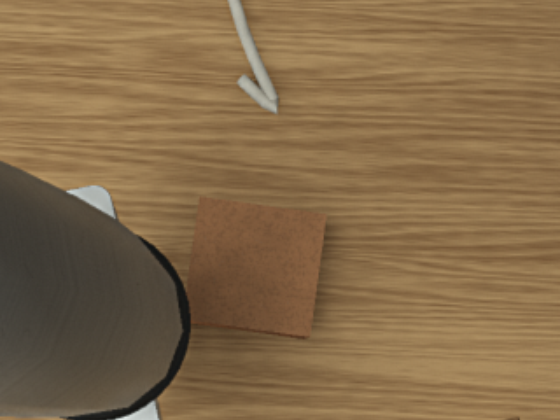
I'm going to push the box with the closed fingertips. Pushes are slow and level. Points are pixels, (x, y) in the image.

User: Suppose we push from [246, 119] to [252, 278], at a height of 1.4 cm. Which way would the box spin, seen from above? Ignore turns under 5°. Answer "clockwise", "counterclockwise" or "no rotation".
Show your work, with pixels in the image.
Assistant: In the image, it goes mostly down.
The center of mass is at [252, 269].
The push's line passes through the center of mass.
Pushing down, through the center of mass, slides it with almost no turn.
Answer: no rotation
